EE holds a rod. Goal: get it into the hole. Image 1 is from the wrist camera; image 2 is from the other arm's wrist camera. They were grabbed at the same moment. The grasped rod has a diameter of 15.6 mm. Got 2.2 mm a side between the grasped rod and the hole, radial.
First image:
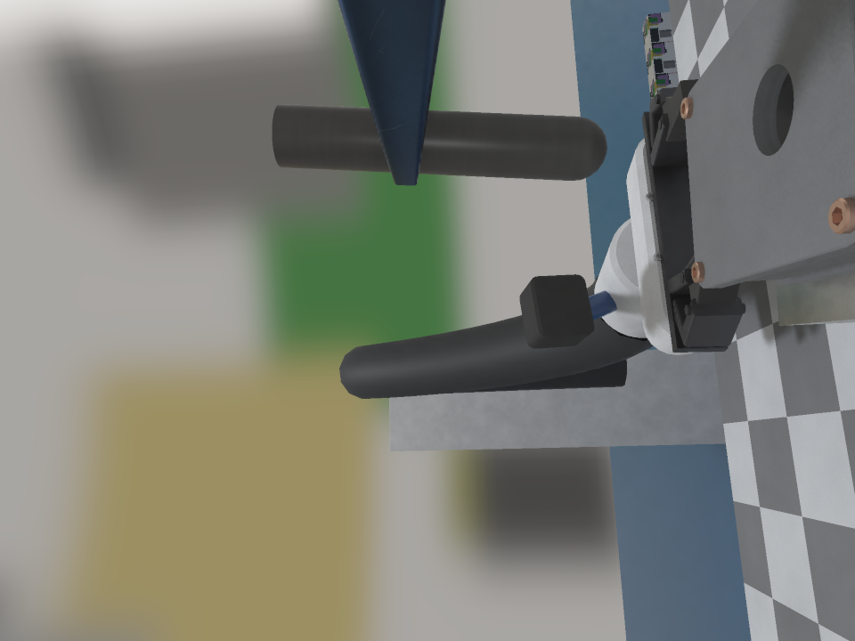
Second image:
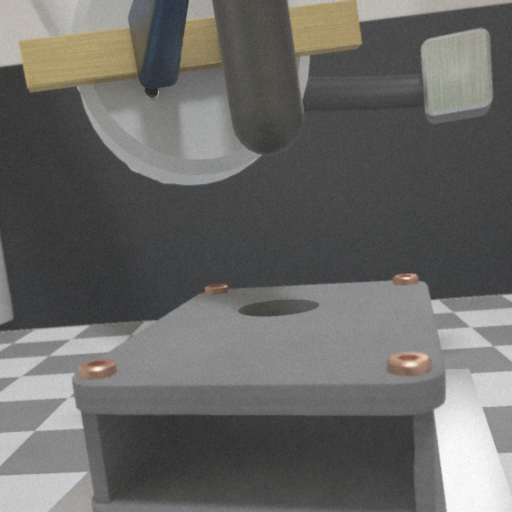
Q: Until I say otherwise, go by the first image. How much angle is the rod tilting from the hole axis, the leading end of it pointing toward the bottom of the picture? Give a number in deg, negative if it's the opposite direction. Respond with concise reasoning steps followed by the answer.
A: Leading end at (605,150)
50 mm back along its center line: (407,141)
If it were straight, that would be at (409,166)
The difference has a component of 24.3 px toward the top of the picture
At about 4.03 px/mm, that's 24.3 / 4.03 = 6.0 mm
Its back end leans asin(6.0 / 50) = 7° that way, so its leading end points toward the bottom of the picture
Final answer: 7
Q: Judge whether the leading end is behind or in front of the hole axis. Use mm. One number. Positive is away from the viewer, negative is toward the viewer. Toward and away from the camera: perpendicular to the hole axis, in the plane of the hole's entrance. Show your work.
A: The first image: leading end at (605,150), hole at (771,111)
The second image: leading end at (273,153), hole at (278,307)
Let g be the gap along the axis, d the offset away from the first image's camera, and s the offset downward in the first image
s ≈ 6.0 mm
In the first image it looks 35.7 mm out along the axis: 0.92 g + 0.4 d - 0.01 s = 35.7
In the second image it looks 33.3 mm out along the axis: 0.98 g - 0.17 d - 0.1 s = 33.3
Solving: g = 35.8 mm, d = 7.0 mm
Final answer: 7.0
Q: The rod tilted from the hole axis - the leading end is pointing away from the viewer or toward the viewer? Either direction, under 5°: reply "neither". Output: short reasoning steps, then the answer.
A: Leading end at (605,150)
50 mm back along its center line: (407,141)
If it were straight, that would be at (409,166)
The difference has a component of 1.2 px toward the viewer
At about 0.49 px/mm, that's 1.2 / 0.49 = 2.4 mm
Its back end leans asin(2.4 / 50) = 3° that way, so its leading end points away from the viewer
Final answer: neither
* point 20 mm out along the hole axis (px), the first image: (681,118)
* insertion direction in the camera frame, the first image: [0.99, -0.05, -0.11]
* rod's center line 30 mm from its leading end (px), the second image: (250,8)
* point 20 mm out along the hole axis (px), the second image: (271,224)
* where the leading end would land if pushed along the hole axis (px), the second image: (285,314)
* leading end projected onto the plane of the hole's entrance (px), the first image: (755,138)
